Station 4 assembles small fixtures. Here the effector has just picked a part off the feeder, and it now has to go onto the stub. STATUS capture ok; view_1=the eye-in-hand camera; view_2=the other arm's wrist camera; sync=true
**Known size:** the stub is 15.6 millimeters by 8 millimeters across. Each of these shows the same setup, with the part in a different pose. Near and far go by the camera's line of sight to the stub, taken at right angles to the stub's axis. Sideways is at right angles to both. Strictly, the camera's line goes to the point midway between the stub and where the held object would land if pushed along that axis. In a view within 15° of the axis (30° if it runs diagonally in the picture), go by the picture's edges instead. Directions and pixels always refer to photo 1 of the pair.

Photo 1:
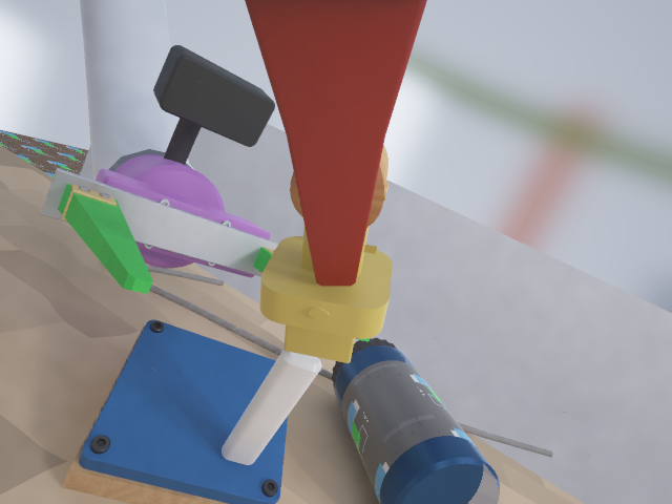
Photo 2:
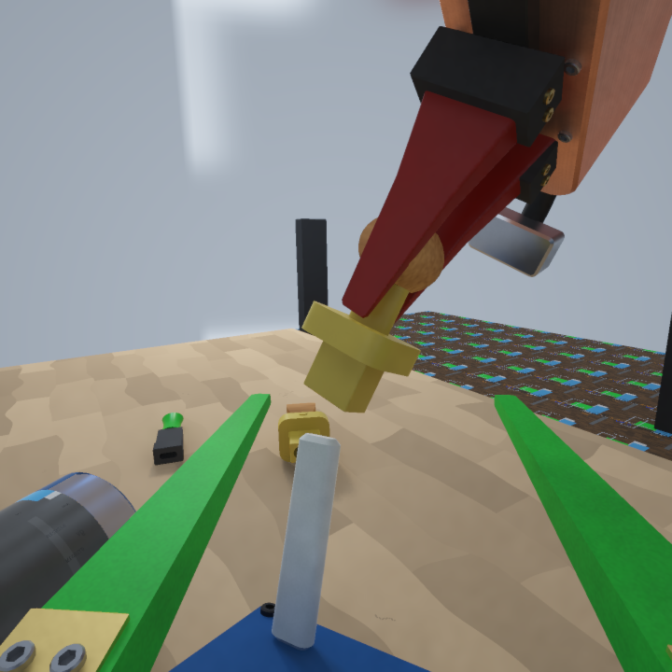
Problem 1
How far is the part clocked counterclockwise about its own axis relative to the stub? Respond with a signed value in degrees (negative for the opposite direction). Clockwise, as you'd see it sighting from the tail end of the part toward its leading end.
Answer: -10
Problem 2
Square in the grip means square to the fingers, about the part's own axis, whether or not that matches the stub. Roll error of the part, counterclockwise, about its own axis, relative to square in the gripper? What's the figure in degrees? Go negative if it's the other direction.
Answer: -9
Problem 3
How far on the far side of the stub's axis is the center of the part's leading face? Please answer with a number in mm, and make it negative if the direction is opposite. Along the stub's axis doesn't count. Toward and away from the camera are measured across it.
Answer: -5.4

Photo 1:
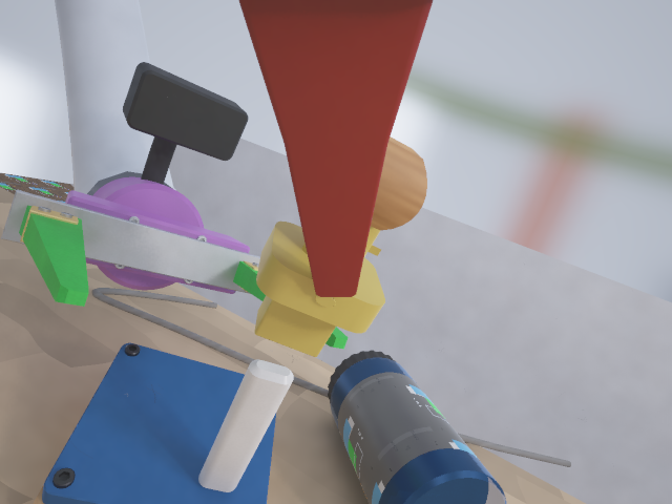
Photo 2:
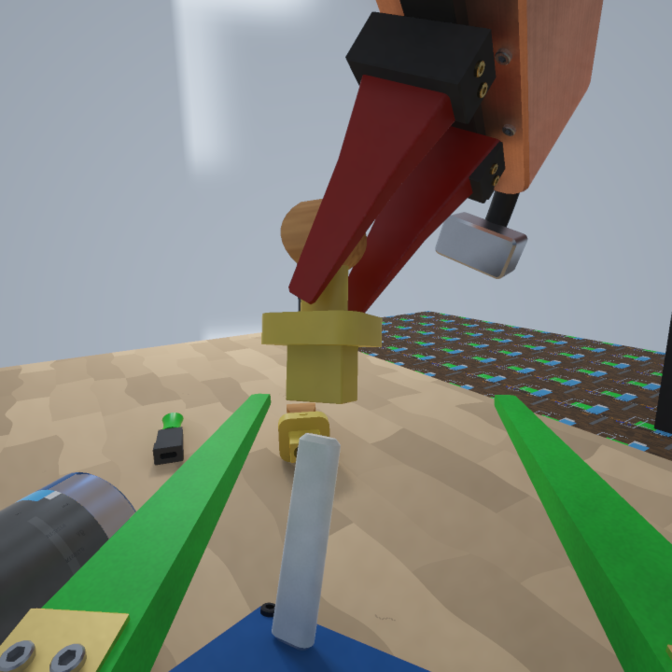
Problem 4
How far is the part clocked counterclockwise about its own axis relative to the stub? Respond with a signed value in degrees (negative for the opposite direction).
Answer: 0
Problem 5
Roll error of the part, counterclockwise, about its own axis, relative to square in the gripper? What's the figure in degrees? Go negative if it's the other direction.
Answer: -1
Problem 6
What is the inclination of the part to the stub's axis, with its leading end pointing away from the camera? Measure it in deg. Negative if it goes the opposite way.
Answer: -7
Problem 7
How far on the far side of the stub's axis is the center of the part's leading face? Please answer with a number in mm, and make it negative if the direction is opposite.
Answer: 3.5

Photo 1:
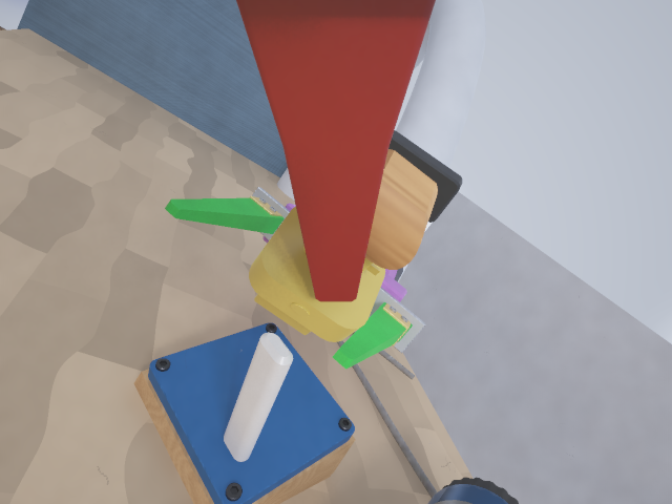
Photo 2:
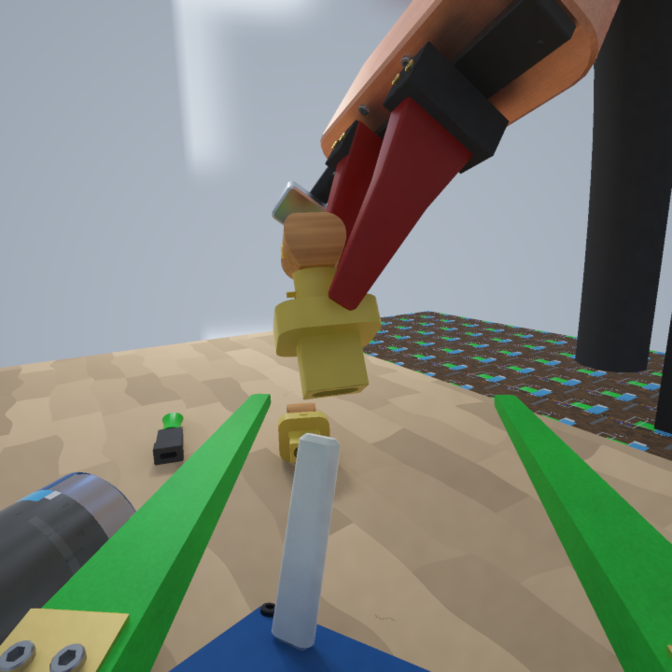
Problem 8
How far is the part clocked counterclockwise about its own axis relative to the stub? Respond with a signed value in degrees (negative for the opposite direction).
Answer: 35
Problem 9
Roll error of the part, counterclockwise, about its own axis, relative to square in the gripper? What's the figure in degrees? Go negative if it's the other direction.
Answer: -13
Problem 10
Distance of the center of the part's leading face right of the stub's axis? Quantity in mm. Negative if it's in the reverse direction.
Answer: -2.1
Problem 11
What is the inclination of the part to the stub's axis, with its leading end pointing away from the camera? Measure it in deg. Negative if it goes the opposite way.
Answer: 16
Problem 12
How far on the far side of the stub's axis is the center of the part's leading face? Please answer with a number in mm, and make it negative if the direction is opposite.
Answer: 4.1

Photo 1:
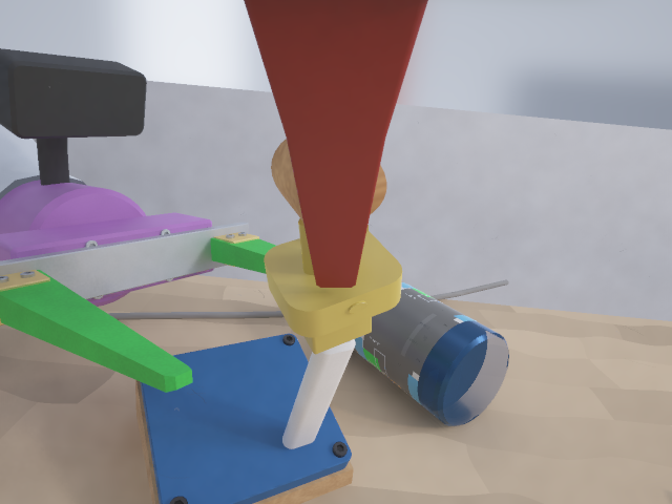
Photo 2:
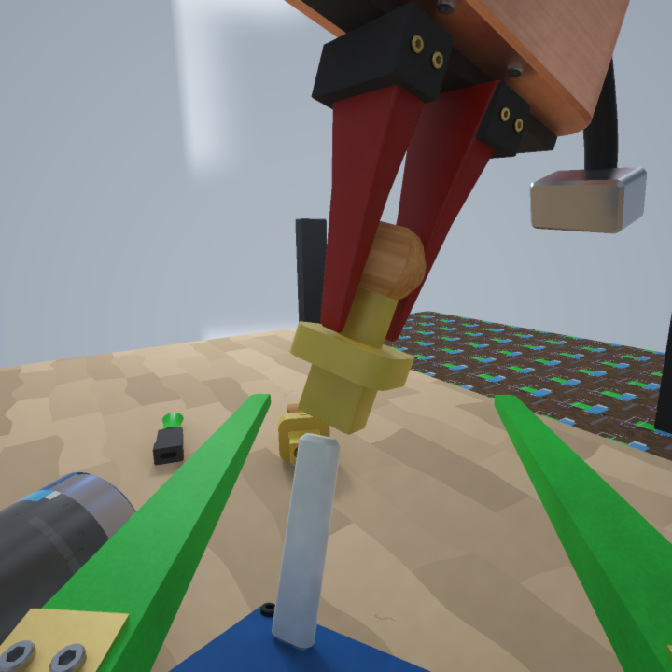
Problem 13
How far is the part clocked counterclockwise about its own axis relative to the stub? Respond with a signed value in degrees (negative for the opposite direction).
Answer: 0
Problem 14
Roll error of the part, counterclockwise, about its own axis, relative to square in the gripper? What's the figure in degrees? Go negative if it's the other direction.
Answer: 26
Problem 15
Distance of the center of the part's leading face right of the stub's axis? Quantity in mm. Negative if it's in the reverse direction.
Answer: -1.9
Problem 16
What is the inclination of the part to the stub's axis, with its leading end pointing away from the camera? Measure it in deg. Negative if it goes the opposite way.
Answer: 5
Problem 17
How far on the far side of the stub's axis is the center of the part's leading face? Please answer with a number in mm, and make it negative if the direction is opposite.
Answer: -2.2

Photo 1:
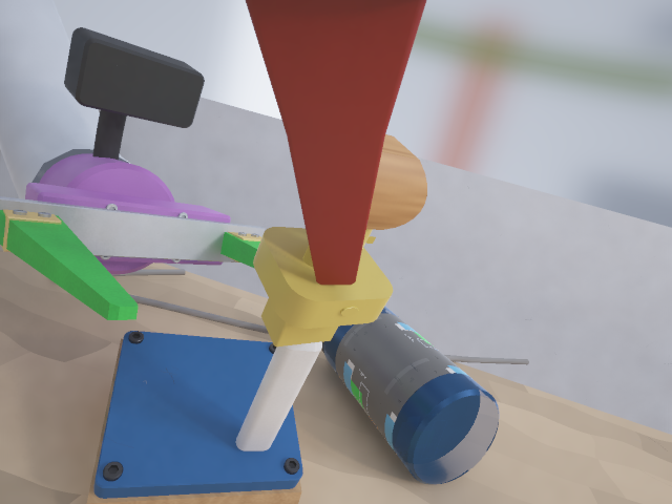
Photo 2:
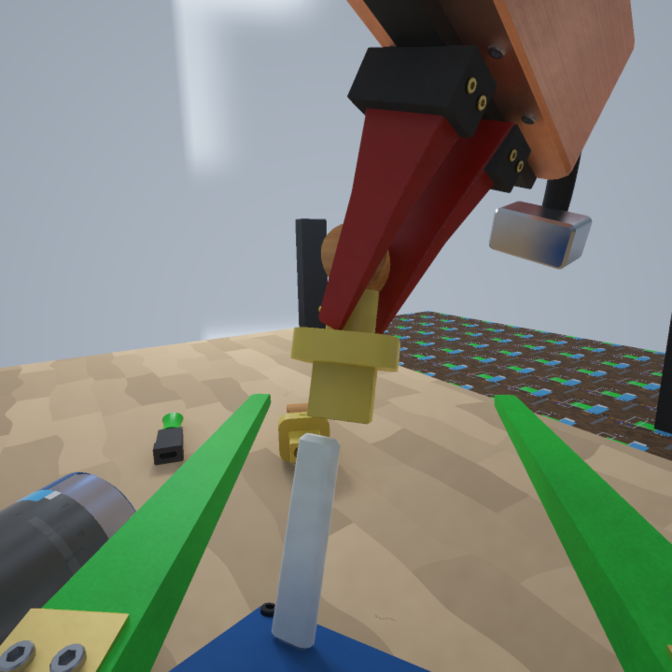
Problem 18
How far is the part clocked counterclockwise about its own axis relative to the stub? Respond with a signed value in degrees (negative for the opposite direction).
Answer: 14
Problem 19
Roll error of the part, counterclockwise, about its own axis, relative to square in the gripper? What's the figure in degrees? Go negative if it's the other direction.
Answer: 28
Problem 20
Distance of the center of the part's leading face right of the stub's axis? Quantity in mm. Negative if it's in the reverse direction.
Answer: -3.8
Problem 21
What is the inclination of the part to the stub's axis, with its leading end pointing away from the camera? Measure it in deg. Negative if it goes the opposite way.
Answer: -1
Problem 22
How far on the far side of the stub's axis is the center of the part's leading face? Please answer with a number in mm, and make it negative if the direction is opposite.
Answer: -4.6

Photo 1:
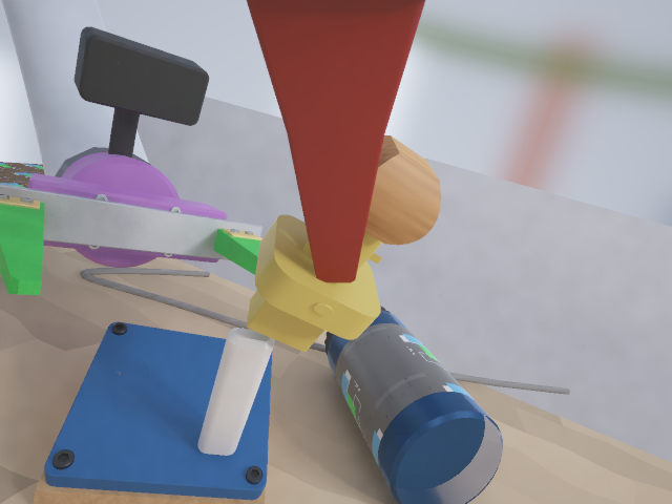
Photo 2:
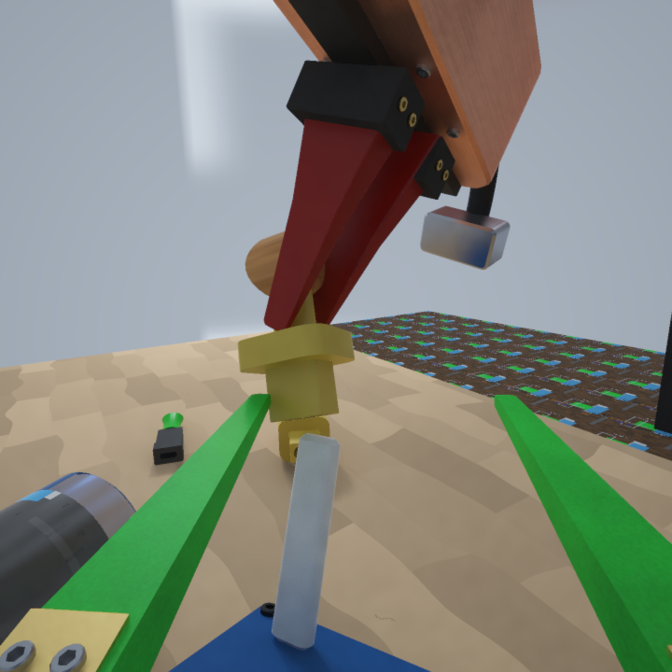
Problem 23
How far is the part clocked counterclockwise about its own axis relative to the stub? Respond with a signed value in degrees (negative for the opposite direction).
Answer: -2
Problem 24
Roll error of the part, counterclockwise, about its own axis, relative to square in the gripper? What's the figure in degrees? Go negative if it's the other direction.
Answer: 3
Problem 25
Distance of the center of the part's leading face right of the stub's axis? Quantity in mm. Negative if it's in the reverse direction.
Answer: 6.6
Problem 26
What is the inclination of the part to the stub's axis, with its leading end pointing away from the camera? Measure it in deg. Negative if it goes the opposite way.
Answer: -5
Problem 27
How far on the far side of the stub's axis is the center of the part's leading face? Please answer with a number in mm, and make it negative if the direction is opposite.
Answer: 2.0
